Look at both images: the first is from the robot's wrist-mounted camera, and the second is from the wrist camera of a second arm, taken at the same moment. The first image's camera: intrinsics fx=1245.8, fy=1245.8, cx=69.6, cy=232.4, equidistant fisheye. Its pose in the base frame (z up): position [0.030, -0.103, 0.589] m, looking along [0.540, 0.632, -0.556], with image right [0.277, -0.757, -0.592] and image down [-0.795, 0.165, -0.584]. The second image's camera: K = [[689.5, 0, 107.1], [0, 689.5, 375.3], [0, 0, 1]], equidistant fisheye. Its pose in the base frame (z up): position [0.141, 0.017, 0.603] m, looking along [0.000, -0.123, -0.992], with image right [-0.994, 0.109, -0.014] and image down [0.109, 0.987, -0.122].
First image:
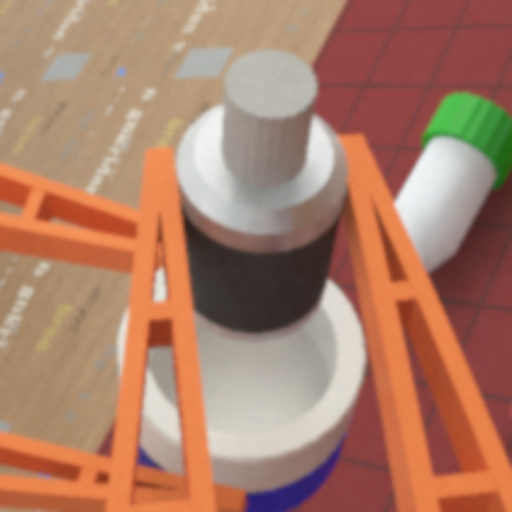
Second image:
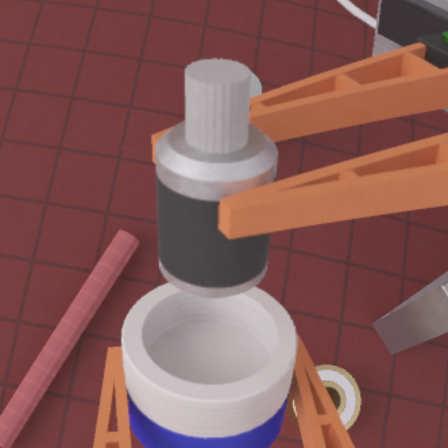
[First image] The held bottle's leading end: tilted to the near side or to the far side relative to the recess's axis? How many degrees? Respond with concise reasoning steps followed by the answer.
Leading end at (249, 284)
30 mm back along its center line: (265, 140)
If it were straight, that would be at (265, 140)
The difference has a component of 0.0 px to the near side
At about 6.8 px/mm, that's 0.0 / 6.8 = 0.0 mm
Its rear end leans asin(0.0 / 30) = 0° that way
Answer: 0 deg
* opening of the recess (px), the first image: (242, 347)
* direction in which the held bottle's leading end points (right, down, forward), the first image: [0.06, 0.57, 0.82]
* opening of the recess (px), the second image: (209, 332)
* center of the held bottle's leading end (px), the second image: (212, 269)
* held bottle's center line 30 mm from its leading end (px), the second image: (217, 126)
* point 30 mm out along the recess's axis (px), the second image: (214, 210)
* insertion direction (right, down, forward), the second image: [0.07, 0.66, 0.75]
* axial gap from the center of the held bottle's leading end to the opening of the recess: 16.7 mm
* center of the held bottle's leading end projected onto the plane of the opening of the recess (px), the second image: (209, 332)
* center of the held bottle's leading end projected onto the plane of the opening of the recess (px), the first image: (242, 347)
